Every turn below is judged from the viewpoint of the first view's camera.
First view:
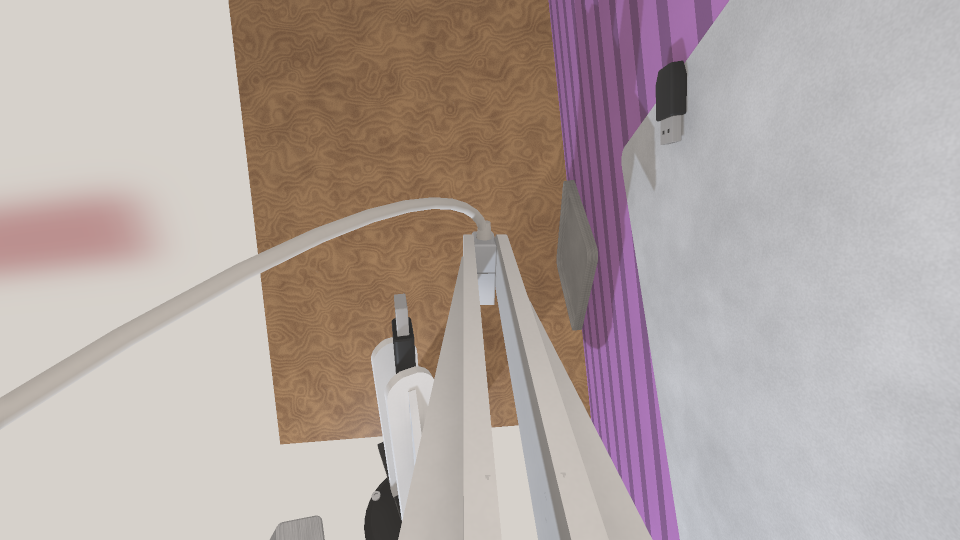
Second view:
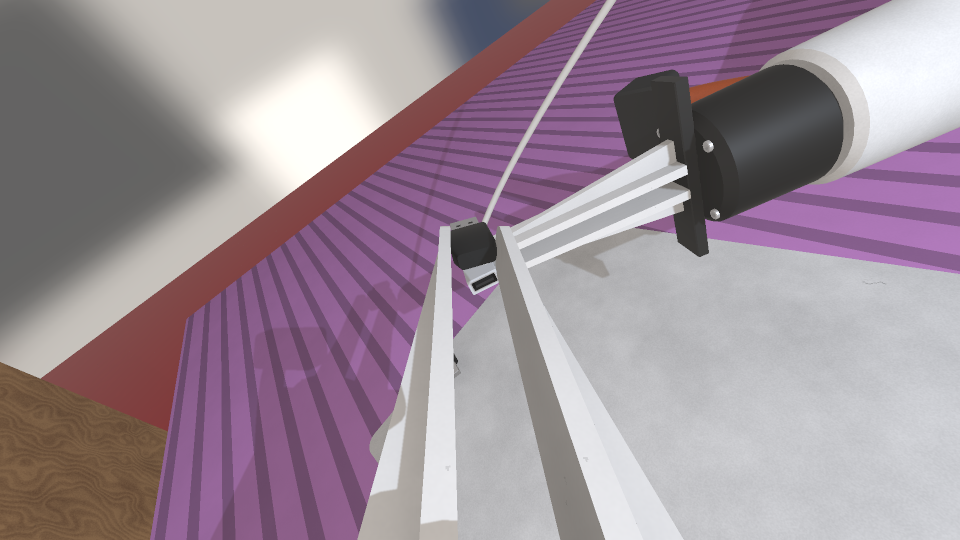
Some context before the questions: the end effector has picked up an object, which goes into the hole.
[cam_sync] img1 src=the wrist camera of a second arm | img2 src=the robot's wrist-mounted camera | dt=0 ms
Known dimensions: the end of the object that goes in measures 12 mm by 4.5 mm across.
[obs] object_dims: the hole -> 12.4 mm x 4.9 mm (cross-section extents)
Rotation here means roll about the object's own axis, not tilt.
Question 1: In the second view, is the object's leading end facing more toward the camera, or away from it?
Away
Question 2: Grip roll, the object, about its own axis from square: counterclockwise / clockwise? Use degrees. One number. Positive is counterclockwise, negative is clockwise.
-14
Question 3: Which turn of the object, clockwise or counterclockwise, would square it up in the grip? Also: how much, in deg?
14 deg counterclockwise
